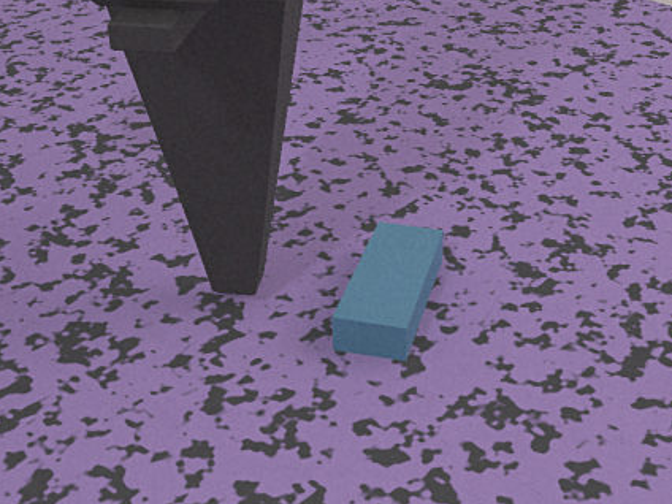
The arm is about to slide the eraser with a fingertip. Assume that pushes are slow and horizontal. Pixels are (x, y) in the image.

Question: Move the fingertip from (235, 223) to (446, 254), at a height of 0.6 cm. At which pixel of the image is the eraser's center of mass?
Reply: (391, 286)

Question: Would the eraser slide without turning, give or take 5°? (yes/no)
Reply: no
